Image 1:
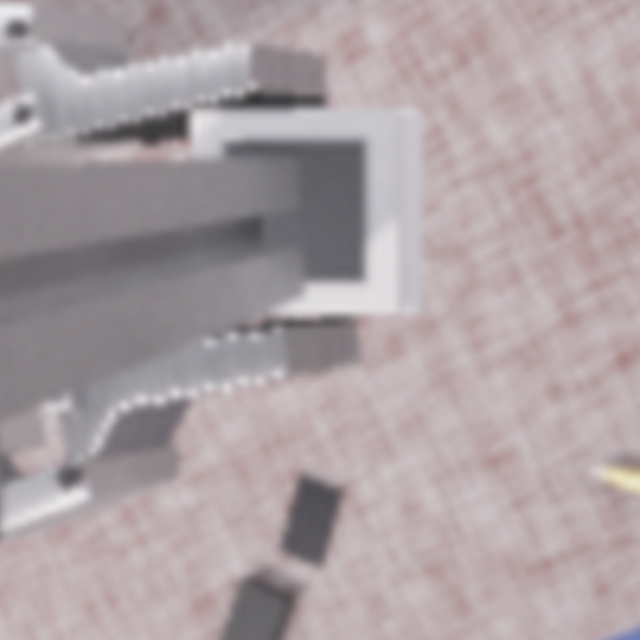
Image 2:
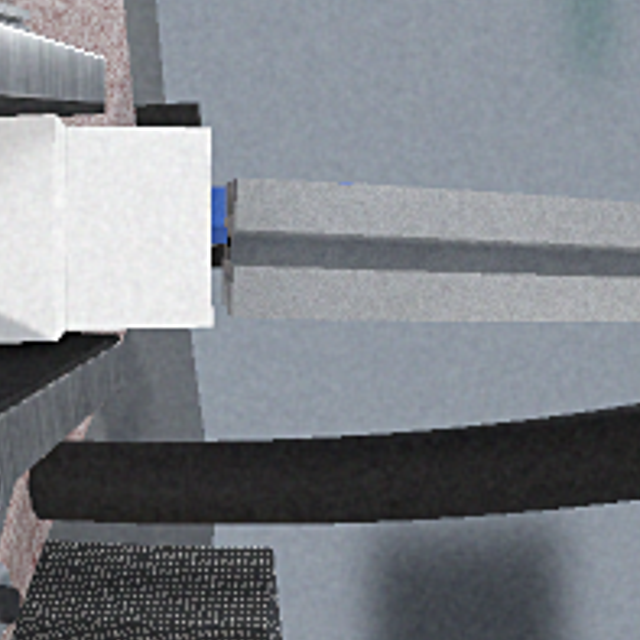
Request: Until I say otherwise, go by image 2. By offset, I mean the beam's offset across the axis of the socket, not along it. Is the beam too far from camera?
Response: No

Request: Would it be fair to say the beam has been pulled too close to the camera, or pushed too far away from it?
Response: pulled

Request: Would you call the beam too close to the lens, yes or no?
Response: Yes

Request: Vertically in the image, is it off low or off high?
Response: Low

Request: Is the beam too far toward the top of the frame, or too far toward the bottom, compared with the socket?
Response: Too far toward the bottom

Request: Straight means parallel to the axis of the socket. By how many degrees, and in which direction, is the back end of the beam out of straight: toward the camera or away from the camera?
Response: 5°, toward the camera

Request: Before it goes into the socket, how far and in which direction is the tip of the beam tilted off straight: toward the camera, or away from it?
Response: 5° away from the camera

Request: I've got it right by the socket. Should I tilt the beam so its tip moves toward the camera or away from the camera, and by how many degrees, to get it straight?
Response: Tip toward the camera, 5°

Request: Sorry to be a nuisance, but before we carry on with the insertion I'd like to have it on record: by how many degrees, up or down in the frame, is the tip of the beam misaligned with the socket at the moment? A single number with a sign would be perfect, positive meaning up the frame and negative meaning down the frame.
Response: +2°
